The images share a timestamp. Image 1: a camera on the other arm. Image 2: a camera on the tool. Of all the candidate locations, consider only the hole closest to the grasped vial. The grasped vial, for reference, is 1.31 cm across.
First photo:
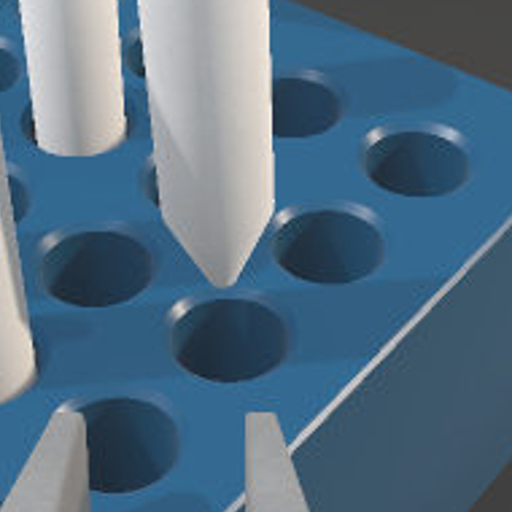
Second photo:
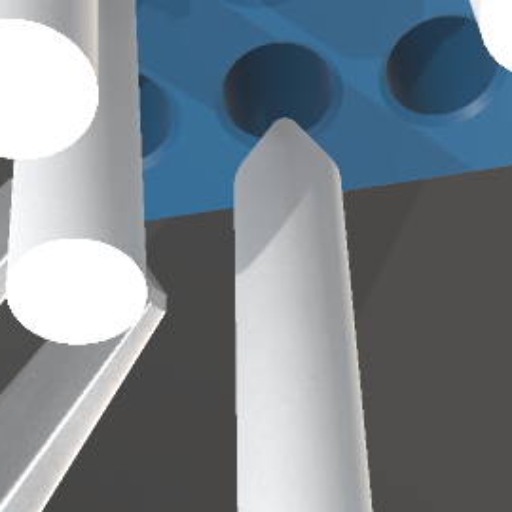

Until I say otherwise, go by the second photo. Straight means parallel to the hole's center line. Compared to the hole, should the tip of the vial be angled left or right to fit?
Left.
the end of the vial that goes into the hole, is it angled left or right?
right
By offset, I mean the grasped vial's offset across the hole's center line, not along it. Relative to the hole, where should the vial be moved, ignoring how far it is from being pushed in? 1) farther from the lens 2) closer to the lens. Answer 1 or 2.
1
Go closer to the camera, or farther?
Farther.
